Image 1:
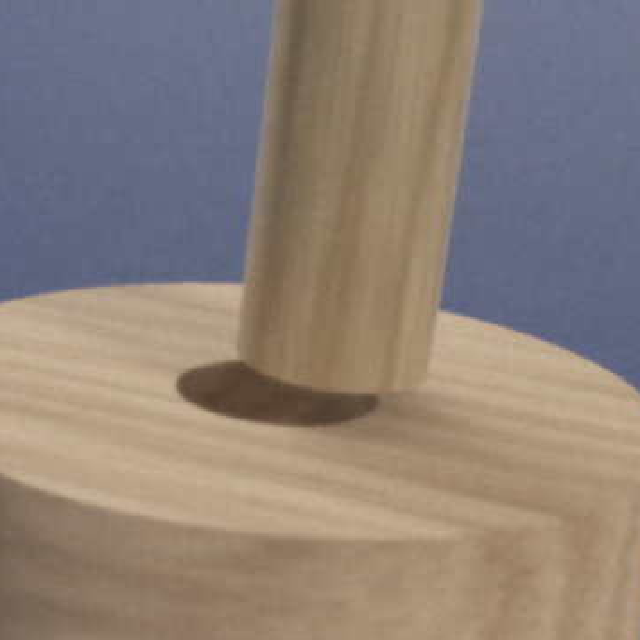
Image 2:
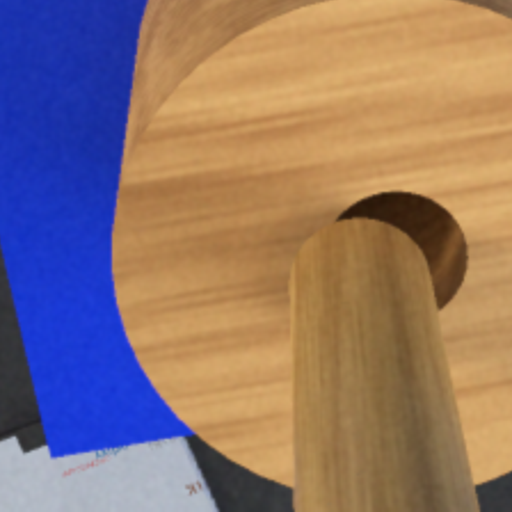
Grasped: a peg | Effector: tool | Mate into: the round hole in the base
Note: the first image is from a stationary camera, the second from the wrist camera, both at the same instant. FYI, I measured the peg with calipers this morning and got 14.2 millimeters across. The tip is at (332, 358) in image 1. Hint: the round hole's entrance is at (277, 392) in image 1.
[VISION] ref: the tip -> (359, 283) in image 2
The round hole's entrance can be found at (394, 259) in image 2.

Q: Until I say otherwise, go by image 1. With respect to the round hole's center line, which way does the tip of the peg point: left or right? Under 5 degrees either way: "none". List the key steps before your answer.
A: Tip at (332, 358)
20 mm back along its center line: (367, 91)
If it were straight, that would be at (358, 88)
The difference has a component of 9.8 px right
At about 14.2 px/mm, that's 9.8 / 14.2 = 0.7 mm
Its rear end leans asin(0.7 / 20) = 2° that way, so its tip points left
Answer: none

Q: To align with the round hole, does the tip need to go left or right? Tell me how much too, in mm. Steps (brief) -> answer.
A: Tip at (332, 358), round hole at (277, 392)
Gap along the axis ≈ 3.3 mm
Pushed straight in, it lands at (328, 402)
Its miss has a component of 52.4 px right
Scale that way ≈ 13.6 px/mm
Offset = 52.4 / 13.6 = 3.9 mm
Answer: Left, 3.9 mm

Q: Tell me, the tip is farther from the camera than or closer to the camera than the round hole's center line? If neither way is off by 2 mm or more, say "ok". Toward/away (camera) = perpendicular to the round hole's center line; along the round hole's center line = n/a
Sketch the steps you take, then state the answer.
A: Image 1: tip at (332, 358), round hole at (277, 392)
Image 2: tip at (359, 283), round hole at (394, 259)
Let g be the gap along the axis, d the offset away from image 1's camera, and s the offset to the right in image 1
s ≈ 3.9 mm
In image 1 it looks 2.8 mm out along the axis: 0.95 g + 0.31 d = 2.8
In image 2 it looks 1.5 mm out along the axis: 0.47 g + 0.84 d + 0.25 s = 1.5
Solving: g = 3.4 mm, d = -1.3 mm
Answer: ok

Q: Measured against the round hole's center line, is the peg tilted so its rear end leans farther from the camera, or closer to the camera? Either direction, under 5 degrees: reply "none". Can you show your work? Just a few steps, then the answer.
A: If it were straight, the peg would be seen about 72° from end-on
It's seen about 71° from end-on
Its rear end leans 72 - 71 = 1° closer to the camera, so its tip points farther from the camera
Answer: none
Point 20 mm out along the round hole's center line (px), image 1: (300, 126)
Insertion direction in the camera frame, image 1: [-0.10, 0.93, 0.36]
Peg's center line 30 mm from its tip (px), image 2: (380, 464)
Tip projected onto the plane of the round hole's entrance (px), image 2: (356, 267)
